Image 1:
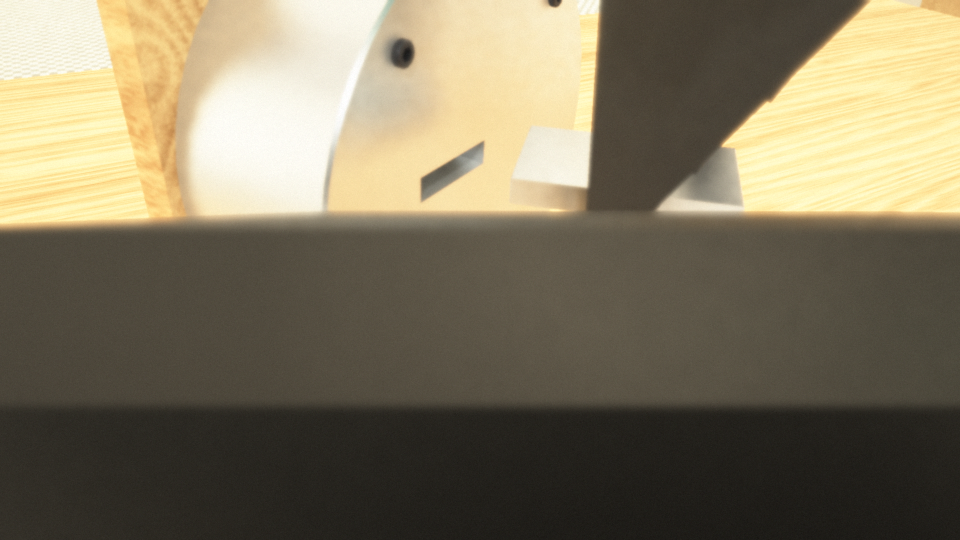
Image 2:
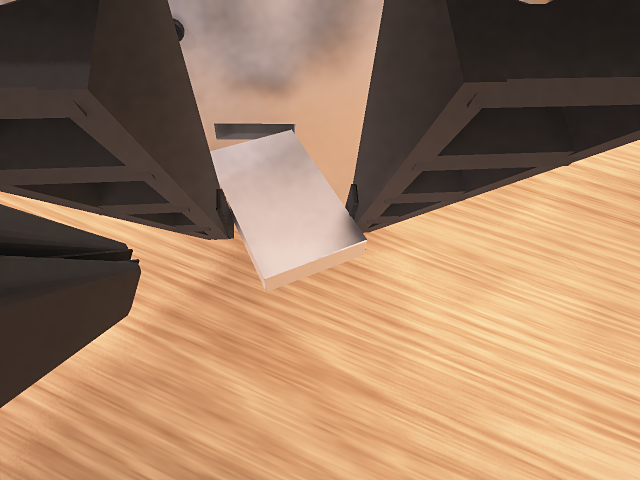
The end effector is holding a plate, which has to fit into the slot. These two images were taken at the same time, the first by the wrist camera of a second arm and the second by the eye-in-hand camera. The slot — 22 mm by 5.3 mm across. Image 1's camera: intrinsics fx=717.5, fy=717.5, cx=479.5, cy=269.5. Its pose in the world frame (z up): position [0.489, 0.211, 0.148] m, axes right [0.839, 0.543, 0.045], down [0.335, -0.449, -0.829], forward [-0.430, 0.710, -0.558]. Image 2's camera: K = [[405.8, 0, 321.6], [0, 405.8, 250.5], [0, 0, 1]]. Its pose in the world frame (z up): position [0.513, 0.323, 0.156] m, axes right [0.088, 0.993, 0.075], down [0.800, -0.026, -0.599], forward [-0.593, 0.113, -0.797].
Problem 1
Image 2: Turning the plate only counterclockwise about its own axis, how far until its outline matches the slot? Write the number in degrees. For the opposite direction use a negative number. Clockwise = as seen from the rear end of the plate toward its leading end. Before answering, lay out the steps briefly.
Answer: Across its leading end, its midline runs from [207, 160] to [291, 137]
Matched to the slot, that would run from [206, 158] to [291, 138]
So it's rolled about 2° counterclockwise
=> -2

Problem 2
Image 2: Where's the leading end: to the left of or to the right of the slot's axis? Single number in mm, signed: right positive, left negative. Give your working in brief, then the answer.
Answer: Leading end at [250, 148], slot at [255, 131]
Gap along the axis ≈ 15.1 mm
Pushed straight in, it lands at [251, 111]
Its miss has a component of 4.3 px left
Scale that way ≈ 3.73 px/mm
Offset = 4.3 / 3.73 = 1.2 mm
=> -1.2

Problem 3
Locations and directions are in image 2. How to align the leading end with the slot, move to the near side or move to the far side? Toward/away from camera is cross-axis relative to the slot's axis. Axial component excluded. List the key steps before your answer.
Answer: Image 2: leading end at [250, 148], slot at [255, 131]
Image 1: leading end at [520, 162], slot at [454, 170]
Let g be the gap along the axis, d the offset away from image 2's camera, and s the offset to the right in image 2
s ≈ -1.2 mm
In image 2 it looks 4.0 mm out along the axis: 0.6 g + 0.8 d + 0.01 s = 4.0
In image 1 it looks 11.1 mm out along the axis: 0.87 g + 0.22 d + 0.45 s = 11.1
Solving: g = 14.9 mm, d = -6.2 mm
=> far side
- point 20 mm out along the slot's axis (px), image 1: [542, 199]
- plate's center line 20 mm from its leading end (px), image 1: [631, 175]
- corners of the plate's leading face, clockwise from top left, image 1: [530, 125], [529, 148], [509, 203], [510, 178]
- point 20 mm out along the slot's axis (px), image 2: [254, 181]
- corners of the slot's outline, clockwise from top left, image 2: [213, 123], [295, 124], [294, 139], [216, 139]
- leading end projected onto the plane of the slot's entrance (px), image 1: [452, 141]

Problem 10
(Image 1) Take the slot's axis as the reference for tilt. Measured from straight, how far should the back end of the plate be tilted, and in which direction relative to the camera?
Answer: 18°, toward the camera

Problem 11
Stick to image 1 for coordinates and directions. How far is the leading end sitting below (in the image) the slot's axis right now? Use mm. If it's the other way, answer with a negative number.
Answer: -5.3

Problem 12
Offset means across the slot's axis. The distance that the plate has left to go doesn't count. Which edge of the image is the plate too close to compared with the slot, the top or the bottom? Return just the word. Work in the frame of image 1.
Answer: top

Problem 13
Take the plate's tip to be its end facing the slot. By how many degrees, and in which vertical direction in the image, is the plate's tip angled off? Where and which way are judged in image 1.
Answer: 11° down

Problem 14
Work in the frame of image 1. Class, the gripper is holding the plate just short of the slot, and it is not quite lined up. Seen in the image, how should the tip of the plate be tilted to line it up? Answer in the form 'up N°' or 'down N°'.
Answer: up 11°
